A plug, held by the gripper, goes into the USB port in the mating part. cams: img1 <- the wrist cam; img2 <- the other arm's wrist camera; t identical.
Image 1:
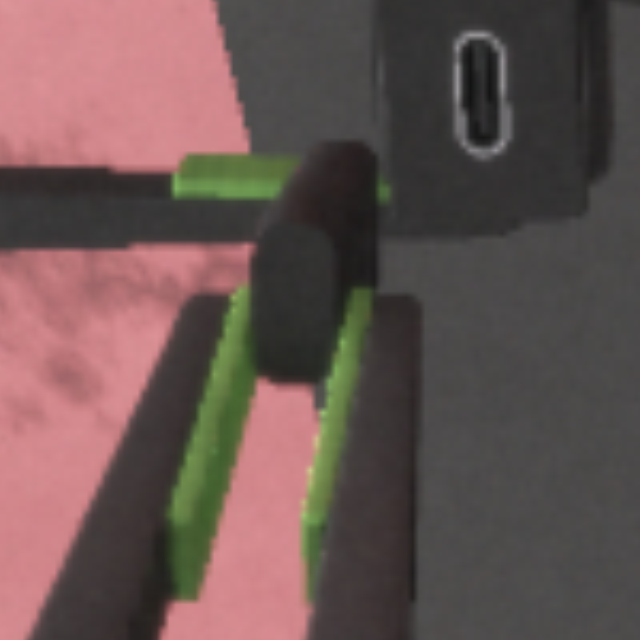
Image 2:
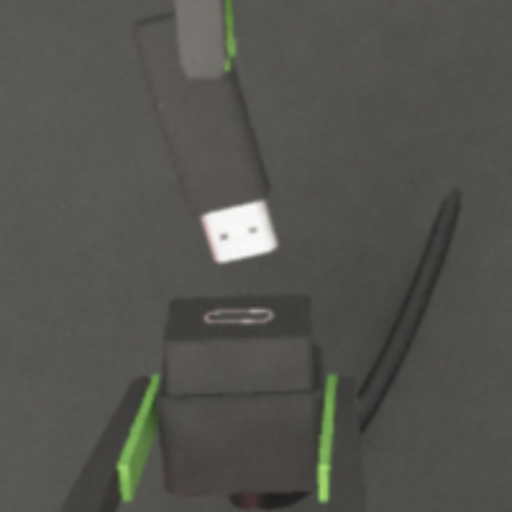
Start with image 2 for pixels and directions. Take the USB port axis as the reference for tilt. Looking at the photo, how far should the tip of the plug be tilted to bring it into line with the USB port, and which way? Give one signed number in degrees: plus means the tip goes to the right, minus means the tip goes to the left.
-13°
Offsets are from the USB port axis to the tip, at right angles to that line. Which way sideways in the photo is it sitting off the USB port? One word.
right
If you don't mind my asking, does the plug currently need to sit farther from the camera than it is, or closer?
farther
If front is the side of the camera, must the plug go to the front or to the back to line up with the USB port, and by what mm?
To the back, 8 mm.
